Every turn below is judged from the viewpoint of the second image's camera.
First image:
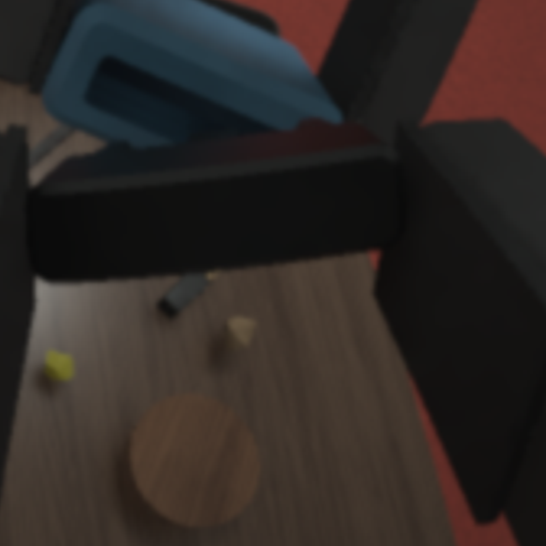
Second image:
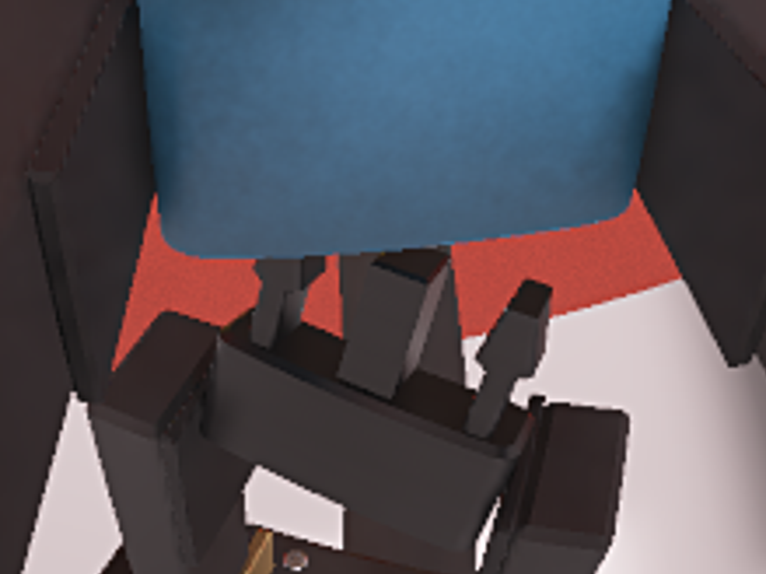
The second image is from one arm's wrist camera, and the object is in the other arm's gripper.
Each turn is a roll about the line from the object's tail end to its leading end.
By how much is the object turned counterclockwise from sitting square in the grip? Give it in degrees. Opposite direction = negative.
-7
